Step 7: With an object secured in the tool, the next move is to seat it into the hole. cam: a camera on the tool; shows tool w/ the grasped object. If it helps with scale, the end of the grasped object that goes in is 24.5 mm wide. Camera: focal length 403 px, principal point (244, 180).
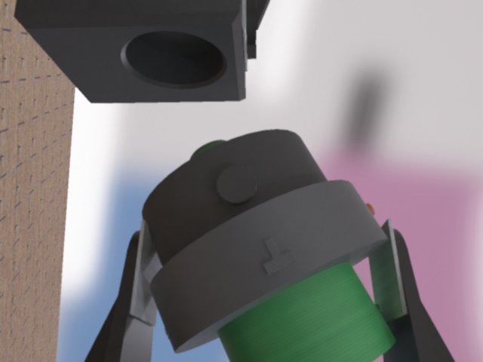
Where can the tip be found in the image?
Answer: (209, 153)
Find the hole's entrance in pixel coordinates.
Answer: (175, 63)
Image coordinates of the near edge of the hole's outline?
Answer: (173, 34)
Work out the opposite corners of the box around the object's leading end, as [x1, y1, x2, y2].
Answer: [189, 139, 229, 165]
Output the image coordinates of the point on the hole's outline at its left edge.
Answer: (125, 60)
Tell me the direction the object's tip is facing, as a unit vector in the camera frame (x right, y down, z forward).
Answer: [-0.44, -0.82, 0.36]
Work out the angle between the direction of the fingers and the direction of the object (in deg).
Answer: 27°
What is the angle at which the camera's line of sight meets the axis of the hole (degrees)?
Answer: 58°
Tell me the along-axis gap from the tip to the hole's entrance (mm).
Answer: 19 mm
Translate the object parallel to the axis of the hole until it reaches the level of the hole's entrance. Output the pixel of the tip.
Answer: (211, 92)
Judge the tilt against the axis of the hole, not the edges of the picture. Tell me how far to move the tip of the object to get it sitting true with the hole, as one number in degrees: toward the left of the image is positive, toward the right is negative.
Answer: -25°
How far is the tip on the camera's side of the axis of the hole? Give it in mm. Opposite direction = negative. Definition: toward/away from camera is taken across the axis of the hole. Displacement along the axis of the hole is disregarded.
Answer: -15
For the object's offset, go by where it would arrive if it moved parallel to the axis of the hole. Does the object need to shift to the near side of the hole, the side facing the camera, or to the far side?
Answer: near
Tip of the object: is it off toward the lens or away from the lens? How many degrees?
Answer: Away from the lens, 11°
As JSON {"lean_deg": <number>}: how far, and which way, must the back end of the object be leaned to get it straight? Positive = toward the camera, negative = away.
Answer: {"lean_deg": -11}
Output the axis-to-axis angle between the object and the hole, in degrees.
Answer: 27°
